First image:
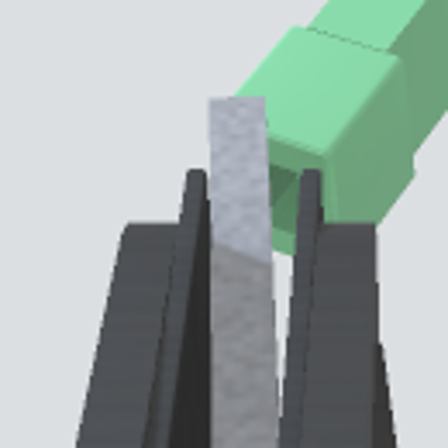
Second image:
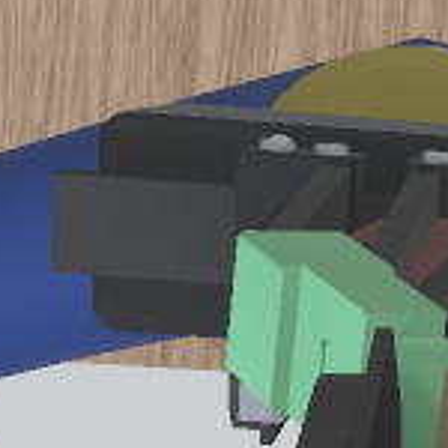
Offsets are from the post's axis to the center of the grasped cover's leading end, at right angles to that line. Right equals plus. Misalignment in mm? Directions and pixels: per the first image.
2.7 mm
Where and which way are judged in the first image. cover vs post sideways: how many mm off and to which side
2.7 mm, right
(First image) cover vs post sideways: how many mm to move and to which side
2.7 mm, left
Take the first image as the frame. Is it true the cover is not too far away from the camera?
No
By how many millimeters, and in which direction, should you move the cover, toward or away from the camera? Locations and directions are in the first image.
8.6 mm toward the camera
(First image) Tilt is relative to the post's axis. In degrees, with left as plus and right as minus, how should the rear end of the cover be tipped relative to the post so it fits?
+32°
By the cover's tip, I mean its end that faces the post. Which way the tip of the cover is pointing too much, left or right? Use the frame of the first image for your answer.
It points too much to the left.
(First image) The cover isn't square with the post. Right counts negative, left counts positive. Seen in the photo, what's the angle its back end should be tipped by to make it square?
32°
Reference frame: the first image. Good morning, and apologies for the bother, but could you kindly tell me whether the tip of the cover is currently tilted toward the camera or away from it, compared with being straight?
Away
